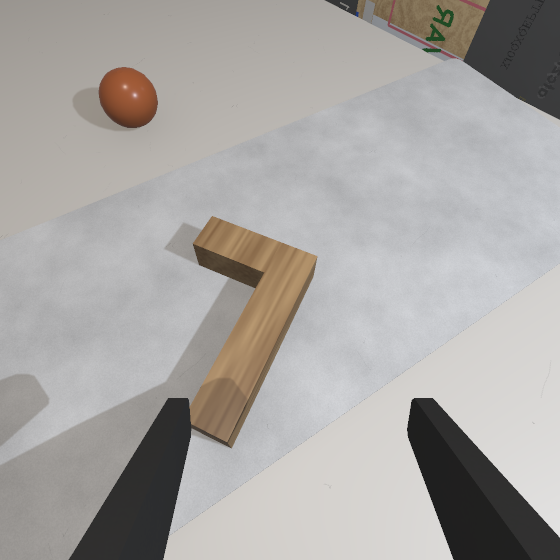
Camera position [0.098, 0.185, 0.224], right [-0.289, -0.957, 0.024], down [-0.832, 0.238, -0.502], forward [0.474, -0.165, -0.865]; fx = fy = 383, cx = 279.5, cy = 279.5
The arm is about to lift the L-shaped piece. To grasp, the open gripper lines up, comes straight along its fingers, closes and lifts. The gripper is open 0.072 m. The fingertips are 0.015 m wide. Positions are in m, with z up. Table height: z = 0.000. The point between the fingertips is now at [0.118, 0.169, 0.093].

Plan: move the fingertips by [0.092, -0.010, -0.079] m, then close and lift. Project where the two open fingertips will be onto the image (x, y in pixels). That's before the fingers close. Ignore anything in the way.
[202, 287] and [317, 288]

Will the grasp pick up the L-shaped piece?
Yes.

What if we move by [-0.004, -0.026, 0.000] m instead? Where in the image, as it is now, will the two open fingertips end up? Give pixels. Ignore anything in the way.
[270, 403] and [484, 403]
